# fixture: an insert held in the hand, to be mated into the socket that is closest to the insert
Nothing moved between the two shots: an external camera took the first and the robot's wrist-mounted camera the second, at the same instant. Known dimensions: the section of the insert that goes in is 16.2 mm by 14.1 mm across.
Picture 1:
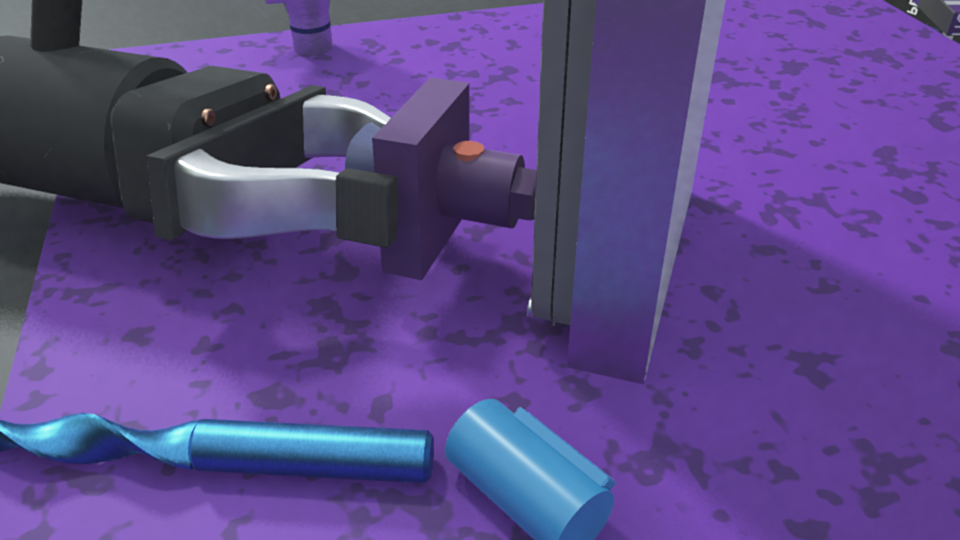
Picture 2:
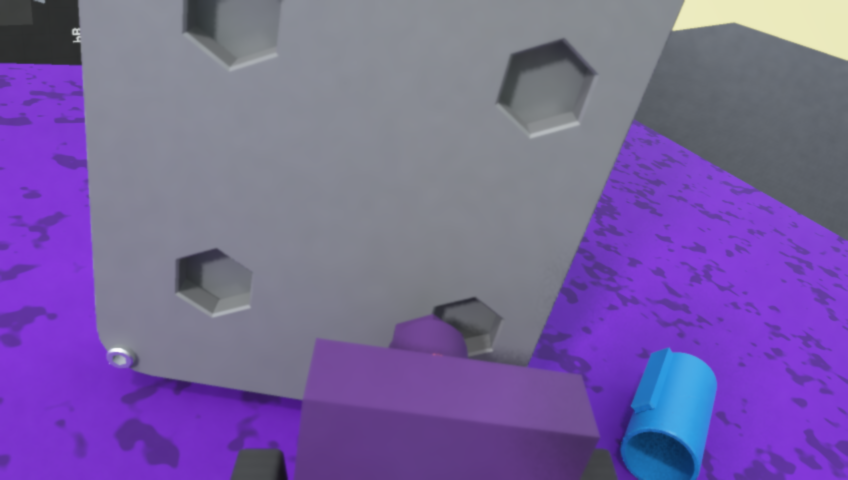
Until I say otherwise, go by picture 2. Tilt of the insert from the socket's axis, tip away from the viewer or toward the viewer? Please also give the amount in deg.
0 deg
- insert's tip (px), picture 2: (425, 342)
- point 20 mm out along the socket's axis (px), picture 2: (469, 397)
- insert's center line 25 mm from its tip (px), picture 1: (453, 181)
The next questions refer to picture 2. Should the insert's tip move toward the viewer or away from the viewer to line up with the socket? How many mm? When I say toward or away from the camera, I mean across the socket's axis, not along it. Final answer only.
2 mm away
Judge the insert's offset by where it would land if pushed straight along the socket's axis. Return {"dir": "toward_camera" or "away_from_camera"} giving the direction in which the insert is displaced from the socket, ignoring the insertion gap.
{"dir": "toward_camera"}
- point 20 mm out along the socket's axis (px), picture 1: (479, 200)
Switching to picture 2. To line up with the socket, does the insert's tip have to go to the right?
yes
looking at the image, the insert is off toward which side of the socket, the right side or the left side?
the left side
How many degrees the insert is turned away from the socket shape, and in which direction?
3° counterclockwise
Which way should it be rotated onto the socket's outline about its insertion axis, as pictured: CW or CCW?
CW
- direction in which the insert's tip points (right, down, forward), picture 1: [0.95, 0.19, -0.26]
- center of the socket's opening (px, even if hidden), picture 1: (549, 213)
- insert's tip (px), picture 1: (538, 195)
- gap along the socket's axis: 6 mm
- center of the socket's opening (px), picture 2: (464, 329)
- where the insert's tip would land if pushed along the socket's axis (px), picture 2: (425, 325)
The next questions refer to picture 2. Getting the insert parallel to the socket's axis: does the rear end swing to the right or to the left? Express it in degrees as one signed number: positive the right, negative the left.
0
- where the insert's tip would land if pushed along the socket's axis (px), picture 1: (557, 199)
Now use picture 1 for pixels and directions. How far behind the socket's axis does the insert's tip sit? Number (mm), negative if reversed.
7
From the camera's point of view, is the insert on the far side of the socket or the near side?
The far side
